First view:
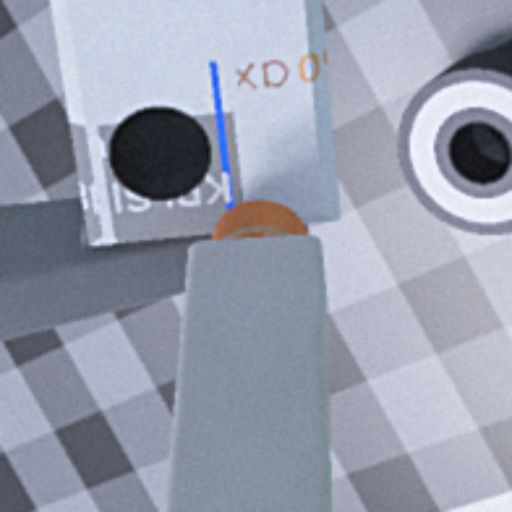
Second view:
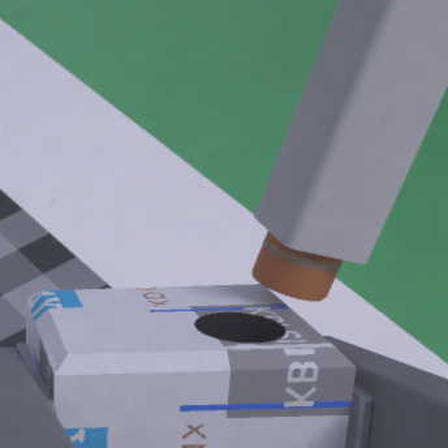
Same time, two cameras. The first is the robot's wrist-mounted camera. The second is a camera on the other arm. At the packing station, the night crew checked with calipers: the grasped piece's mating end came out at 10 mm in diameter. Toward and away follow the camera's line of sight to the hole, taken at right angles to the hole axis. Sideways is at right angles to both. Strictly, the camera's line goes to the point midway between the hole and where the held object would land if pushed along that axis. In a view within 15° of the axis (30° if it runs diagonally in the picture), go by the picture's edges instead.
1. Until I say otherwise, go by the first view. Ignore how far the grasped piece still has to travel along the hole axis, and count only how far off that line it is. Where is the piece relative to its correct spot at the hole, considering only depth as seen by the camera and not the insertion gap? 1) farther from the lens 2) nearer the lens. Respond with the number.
1
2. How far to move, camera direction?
8.1 mm toward the camera.
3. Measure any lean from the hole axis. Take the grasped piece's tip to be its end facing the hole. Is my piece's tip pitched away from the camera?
No.
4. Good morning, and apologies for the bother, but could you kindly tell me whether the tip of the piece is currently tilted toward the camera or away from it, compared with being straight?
Toward
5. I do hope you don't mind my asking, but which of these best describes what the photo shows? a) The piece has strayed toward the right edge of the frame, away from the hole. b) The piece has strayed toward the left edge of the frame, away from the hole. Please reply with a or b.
a
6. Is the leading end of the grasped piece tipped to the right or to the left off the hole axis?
right
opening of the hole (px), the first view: (160, 154)
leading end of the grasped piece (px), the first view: (260, 234)
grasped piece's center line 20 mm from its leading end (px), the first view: (255, 372)
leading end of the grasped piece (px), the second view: (287, 285)
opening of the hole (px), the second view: (239, 327)
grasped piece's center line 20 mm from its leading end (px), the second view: (348, 143)
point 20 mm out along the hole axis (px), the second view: (254, 170)
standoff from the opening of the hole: 2.0 mm
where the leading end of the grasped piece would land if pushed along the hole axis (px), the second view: (286, 299)
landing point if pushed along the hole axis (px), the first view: (260, 226)
